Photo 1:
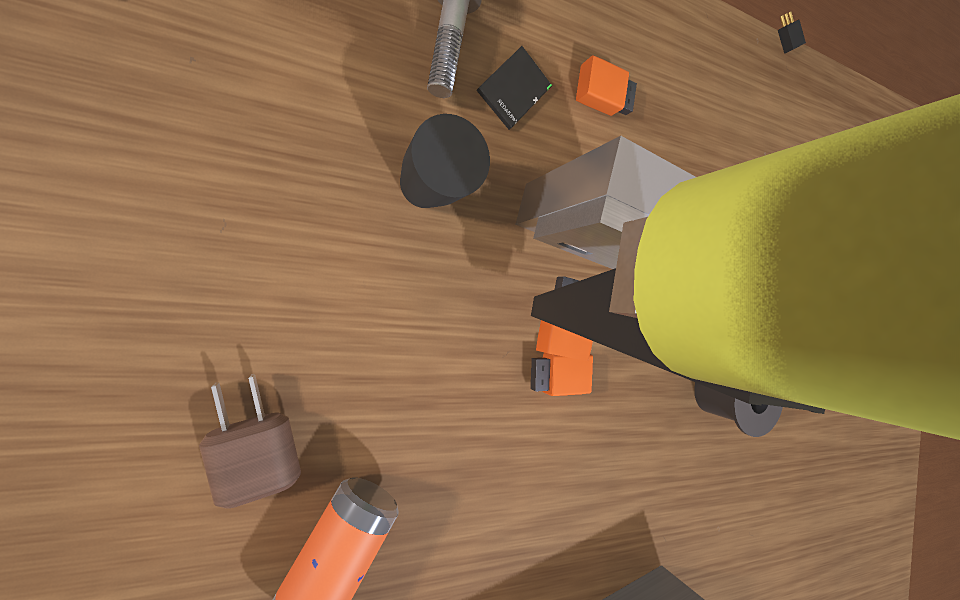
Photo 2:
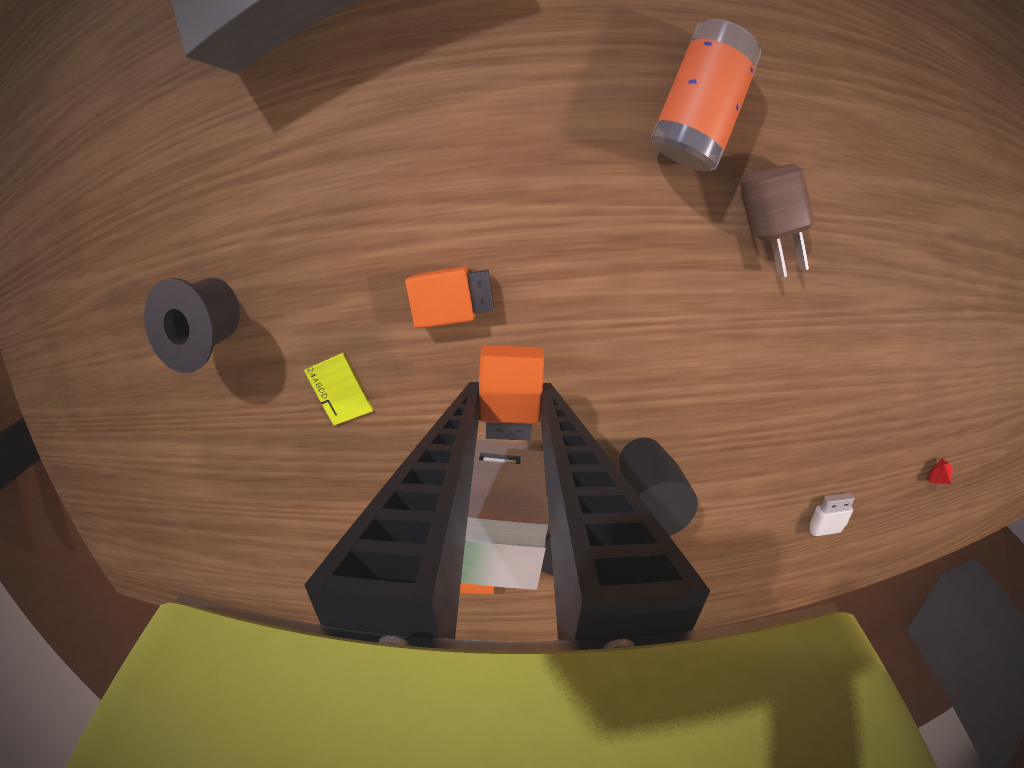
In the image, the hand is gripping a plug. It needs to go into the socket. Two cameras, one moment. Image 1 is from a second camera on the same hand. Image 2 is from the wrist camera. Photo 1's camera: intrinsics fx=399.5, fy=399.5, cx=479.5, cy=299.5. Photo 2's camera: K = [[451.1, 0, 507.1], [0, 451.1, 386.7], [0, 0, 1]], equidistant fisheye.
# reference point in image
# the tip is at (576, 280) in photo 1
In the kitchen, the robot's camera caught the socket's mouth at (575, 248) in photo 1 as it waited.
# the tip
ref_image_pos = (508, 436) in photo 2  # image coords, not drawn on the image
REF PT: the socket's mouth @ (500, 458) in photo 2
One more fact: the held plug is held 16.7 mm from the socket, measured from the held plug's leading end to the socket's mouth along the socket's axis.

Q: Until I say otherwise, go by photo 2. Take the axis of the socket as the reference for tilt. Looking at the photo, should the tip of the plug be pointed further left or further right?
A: It should be pointed further left.
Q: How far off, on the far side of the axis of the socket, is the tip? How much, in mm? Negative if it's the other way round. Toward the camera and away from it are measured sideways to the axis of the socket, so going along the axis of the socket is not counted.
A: -10.3
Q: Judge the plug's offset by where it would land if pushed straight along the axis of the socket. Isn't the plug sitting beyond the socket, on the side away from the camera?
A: No
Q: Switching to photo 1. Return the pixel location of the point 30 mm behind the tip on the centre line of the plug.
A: (563, 347)
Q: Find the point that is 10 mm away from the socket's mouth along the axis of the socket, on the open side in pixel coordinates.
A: (570, 269)
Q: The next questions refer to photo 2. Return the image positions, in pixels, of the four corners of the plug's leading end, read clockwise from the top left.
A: (486, 431), (530, 433), (530, 440), (485, 439)
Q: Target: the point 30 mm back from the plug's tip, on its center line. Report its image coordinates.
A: (511, 361)
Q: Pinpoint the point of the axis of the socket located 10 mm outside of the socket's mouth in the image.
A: (502, 437)
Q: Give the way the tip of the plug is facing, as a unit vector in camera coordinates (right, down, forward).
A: [-0.04, 0.91, 0.40]
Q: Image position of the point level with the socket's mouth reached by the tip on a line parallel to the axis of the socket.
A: (504, 472)
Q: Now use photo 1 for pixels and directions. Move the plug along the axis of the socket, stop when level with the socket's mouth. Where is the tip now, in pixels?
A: (584, 245)
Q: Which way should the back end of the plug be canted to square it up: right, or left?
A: It should be canted left.
